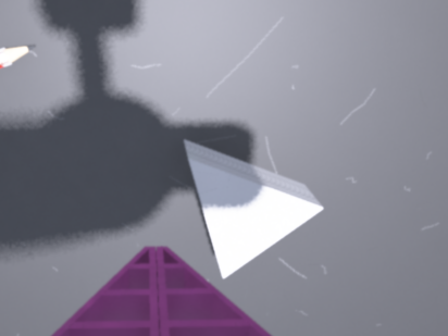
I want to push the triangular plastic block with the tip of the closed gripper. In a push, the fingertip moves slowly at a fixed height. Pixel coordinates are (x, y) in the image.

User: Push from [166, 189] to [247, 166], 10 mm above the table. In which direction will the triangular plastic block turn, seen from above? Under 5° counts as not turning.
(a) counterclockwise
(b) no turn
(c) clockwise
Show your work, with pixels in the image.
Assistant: In the image, it goes mostly right.
The center of mass is at [239, 204]. Projected to the push's height, it's at [238, 200].
The push's line passes above the center of mass.
Pushing right, above the center of mass, turns it clockwise.
Answer: c
